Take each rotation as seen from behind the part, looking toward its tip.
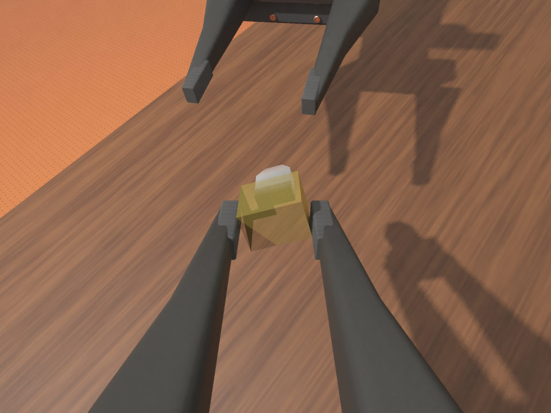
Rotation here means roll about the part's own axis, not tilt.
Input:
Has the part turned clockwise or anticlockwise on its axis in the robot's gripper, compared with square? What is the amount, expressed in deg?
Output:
anticlockwise, 17 deg
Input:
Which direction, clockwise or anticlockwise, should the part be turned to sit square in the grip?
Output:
clockwise
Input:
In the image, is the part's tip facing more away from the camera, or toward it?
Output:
away
